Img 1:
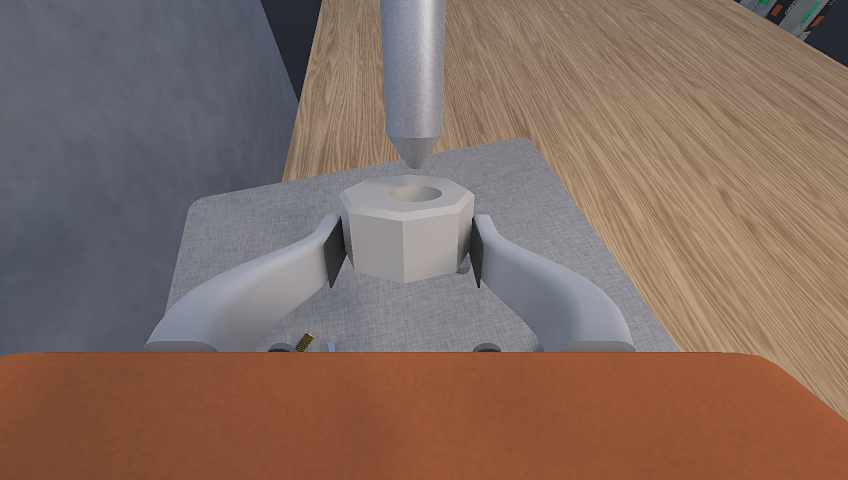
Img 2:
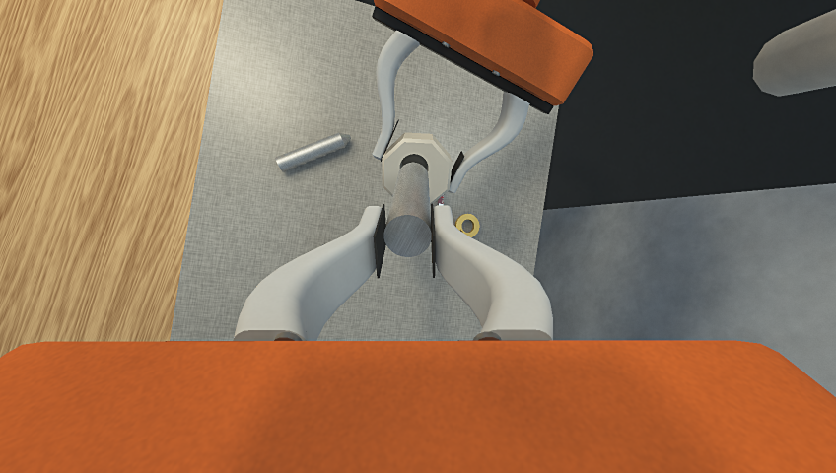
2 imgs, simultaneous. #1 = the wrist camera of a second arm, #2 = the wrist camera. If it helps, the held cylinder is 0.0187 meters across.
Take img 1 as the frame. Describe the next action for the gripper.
It's lined up and straight, so slide it straight in.
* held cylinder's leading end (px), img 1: [414, 167]
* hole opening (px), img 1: [415, 193]
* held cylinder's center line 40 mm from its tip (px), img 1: [413, 31]
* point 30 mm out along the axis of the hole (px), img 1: [414, 102]
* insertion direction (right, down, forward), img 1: [0.00, 0.90, 0.43]
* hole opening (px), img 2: [414, 168]
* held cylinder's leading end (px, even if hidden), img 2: [413, 172]
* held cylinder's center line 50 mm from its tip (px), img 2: [411, 200]
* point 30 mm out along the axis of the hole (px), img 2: [412, 182]
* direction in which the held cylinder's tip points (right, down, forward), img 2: [0.01, -0.46, 0.89]
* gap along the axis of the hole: 9.3 mm
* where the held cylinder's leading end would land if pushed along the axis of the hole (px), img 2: [414, 168]
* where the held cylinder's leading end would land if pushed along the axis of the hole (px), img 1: [415, 193]
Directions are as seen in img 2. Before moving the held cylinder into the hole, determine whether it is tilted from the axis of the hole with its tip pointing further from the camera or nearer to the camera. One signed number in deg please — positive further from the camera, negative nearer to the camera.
0
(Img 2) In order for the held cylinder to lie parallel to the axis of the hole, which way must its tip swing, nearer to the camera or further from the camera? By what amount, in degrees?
0°
